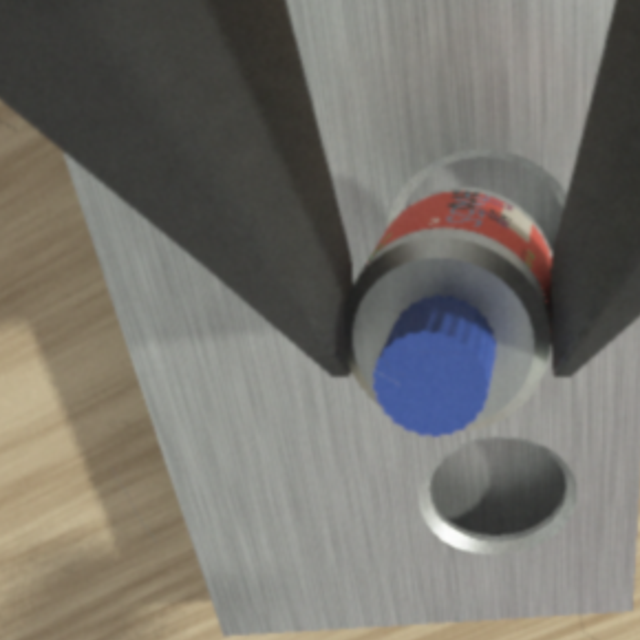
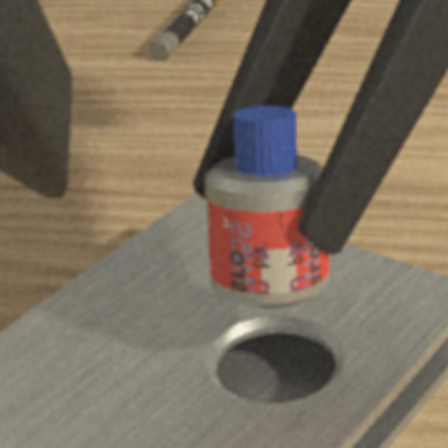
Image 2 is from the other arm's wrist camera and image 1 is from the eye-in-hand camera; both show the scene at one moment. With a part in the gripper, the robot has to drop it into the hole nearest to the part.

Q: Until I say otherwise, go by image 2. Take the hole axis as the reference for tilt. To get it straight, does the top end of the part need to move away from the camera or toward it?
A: Toward
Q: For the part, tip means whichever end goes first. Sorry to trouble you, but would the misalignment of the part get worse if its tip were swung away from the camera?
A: No
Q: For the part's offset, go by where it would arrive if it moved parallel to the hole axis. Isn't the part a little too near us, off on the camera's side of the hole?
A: No
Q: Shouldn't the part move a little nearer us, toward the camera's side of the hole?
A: Yes
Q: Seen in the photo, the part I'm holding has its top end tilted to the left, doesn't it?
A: No
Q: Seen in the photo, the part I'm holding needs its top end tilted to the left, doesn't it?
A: Yes
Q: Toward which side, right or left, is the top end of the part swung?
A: right
